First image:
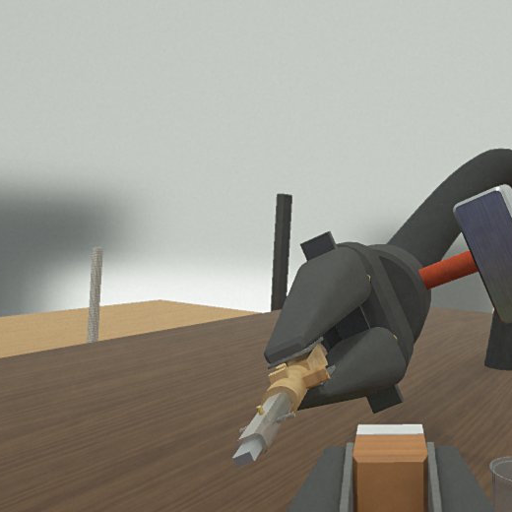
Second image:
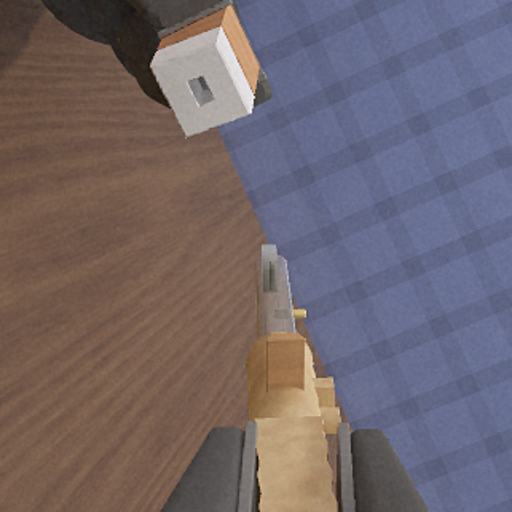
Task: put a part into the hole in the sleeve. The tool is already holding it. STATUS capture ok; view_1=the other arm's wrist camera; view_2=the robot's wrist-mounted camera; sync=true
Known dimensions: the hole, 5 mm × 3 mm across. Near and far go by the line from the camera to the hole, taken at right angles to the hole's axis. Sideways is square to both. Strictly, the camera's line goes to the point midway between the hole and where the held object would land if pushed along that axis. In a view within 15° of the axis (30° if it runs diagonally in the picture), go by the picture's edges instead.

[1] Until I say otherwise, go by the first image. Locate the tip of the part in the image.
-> [243, 459]
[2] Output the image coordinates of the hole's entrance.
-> [390, 452]
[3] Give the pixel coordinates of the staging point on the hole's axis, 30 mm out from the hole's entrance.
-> [390, 419]
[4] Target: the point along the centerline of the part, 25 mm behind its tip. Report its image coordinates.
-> [269, 418]
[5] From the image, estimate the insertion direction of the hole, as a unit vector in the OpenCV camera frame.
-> [0.01, -0.05, -1.00]
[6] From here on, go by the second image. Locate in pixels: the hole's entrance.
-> [200, 91]
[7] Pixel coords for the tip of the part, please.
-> [268, 255]
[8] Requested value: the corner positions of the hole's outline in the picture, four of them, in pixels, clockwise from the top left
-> [186, 82], [202, 76], [214, 100], [199, 106]
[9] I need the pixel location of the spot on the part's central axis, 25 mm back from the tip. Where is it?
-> [275, 325]
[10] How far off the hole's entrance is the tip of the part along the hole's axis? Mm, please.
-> 2 mm
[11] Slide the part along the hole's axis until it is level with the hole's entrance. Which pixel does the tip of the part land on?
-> [269, 250]
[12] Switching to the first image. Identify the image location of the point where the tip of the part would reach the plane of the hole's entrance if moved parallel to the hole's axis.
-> [241, 462]
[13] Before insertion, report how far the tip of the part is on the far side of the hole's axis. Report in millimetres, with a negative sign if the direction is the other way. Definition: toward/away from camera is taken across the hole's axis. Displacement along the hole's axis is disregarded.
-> 14
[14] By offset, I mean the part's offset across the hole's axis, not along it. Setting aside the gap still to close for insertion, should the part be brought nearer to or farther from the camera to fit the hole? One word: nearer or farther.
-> nearer
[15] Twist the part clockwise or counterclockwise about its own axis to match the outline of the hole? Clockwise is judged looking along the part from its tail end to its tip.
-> Counterclockwise
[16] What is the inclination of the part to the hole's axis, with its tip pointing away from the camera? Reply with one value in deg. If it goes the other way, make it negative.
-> 8.3
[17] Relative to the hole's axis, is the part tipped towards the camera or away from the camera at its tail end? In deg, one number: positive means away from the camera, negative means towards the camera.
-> -8.3
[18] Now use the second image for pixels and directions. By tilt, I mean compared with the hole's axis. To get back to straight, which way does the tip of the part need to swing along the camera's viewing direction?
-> Toward the camera
